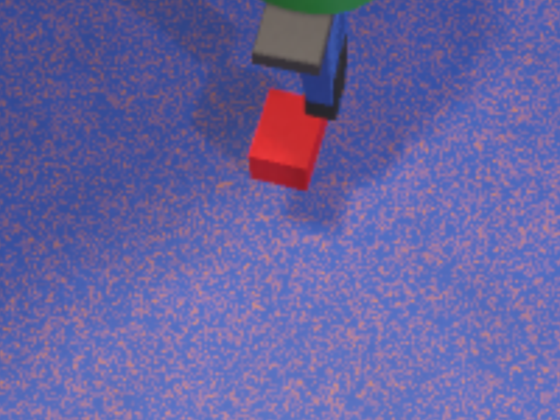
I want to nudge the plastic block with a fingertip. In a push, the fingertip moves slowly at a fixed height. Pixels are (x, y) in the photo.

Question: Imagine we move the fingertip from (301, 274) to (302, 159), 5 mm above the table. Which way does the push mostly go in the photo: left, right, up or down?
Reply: up

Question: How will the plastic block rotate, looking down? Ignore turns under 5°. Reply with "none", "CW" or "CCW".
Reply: CCW
